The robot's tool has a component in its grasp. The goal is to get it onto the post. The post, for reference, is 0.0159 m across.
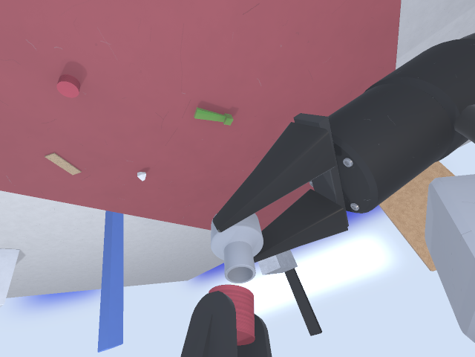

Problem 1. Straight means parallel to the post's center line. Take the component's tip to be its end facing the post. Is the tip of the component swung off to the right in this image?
Yes.
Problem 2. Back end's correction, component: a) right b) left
a
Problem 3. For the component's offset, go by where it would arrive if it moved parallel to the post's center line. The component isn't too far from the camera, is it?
No, it isn't.
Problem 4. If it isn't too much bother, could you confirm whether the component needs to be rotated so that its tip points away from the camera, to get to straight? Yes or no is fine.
Yes
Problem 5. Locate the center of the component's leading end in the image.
[231, 294]
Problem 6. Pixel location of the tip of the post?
[240, 274]
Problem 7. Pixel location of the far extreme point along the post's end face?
[240, 283]
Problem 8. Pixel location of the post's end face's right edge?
[256, 273]
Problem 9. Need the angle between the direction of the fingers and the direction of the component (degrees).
0°
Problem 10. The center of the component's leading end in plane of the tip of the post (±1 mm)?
No
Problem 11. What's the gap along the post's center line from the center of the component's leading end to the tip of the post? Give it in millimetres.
11.3 mm
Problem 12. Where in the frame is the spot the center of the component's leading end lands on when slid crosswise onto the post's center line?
[242, 297]
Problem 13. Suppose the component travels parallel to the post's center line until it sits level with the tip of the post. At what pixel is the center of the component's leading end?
[229, 271]
